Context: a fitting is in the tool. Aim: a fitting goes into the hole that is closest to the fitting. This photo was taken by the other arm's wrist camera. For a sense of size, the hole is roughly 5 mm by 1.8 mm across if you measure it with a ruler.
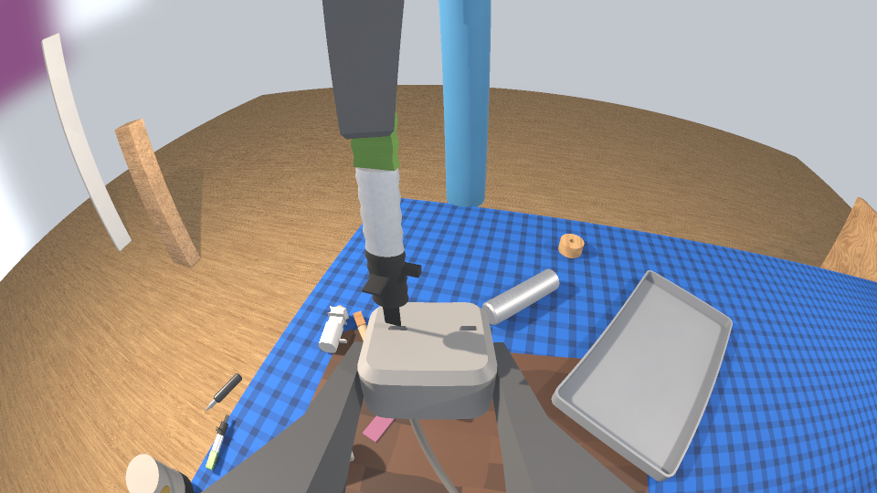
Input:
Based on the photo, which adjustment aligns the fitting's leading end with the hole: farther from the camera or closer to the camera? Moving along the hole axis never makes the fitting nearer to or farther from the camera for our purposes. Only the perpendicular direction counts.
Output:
Closer
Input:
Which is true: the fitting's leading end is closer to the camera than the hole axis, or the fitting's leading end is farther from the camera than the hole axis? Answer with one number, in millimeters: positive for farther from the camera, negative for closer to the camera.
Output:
0.8
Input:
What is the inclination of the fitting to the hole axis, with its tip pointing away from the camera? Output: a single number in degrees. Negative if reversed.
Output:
10
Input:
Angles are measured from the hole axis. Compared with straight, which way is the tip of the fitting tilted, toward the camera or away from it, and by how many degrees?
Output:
Away from the camera, 10°
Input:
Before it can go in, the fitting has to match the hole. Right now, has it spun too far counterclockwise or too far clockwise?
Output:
clockwise
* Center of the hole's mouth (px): (398, 328)
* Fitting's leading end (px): (393, 323)
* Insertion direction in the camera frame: [0.00, 0.90, 0.45]
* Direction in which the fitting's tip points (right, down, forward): [0.00, 0.81, 0.59]
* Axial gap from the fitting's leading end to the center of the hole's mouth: 1.1 mm
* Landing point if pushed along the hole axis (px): (394, 326)
